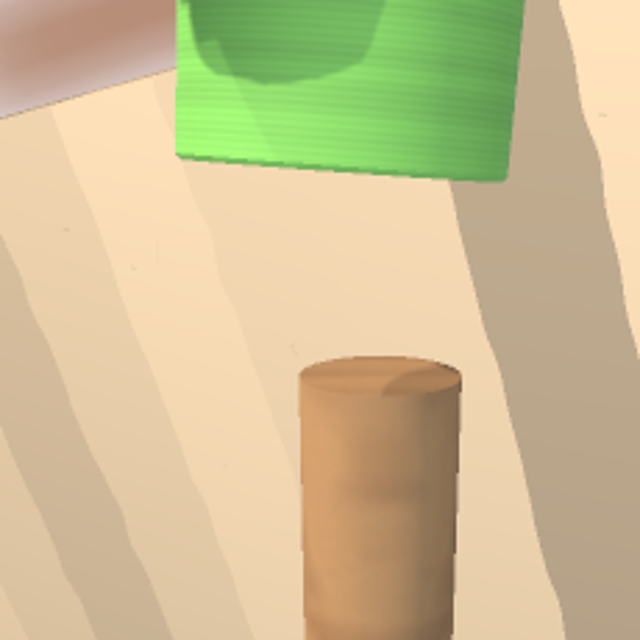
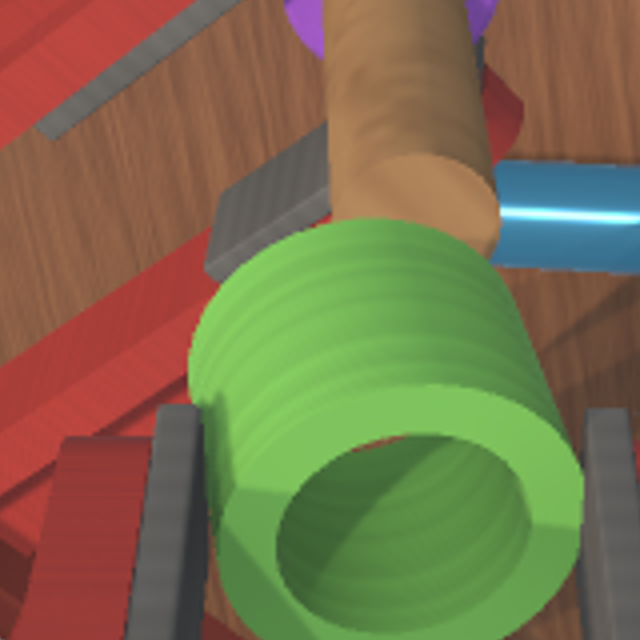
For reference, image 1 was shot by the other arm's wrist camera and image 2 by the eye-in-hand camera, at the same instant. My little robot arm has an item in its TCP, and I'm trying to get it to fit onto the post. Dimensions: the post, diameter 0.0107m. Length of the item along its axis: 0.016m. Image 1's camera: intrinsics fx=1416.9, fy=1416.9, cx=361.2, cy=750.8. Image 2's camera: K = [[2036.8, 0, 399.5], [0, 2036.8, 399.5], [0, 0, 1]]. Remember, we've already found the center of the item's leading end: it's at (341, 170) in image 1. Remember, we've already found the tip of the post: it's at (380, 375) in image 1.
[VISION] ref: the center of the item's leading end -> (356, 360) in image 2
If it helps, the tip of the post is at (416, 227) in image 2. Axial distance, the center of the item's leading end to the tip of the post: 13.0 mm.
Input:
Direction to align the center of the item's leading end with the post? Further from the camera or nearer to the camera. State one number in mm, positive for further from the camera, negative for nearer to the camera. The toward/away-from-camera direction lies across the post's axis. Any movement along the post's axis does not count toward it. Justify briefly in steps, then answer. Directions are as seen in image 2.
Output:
Image 2: leading end at (356, 360), post at (416, 227)
Image 1: leading end at (341, 170), post at (380, 375)
Let g be the gap along the axis, d the offset away from image 2's camera, and s the offset to the right in image 2
s ≈ -4.3 mm
In image 2 it looks 7.3 mm out along the axis: 0.55 g + 0.83 d + 0.03 s = 7.3
In image 1 it looks 11.7 mm out along the axis: 0.97 g - 0.15 d + 0.19 s = 11.7
Solving: g = 13.0 mm, d = 0.4 mm
Answer: -0.4
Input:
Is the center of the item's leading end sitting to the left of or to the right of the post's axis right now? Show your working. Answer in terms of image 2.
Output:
Leading end at (356, 360), post at (416, 227)
Gap along the axis ≈ 13.0 mm
Pushed straight on, it lands at (349, 237)
Its miss has a component of 68.4 px to the left
Scale that way ≈ 15.8 px/mm
Offset = 68.4 / 15.8 = 4.3 mm
Answer: Left
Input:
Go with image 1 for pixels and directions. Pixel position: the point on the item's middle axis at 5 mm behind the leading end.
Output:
(347, 77)
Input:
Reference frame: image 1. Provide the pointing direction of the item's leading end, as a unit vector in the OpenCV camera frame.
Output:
[-0.07, 0.92, 0.38]
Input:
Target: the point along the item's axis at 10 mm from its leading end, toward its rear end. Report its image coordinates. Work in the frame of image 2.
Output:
(385, 465)
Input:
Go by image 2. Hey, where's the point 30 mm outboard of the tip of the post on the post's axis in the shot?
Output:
(450, 546)
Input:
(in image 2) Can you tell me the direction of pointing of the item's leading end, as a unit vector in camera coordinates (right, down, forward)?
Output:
[-0.18, -0.59, 0.79]
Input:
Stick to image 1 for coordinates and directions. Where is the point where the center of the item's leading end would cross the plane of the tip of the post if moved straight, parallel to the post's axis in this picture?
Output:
(343, 389)
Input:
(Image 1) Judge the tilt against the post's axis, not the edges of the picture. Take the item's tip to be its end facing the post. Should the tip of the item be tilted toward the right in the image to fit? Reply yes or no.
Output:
yes
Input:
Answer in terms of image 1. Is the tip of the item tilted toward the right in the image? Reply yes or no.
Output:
no
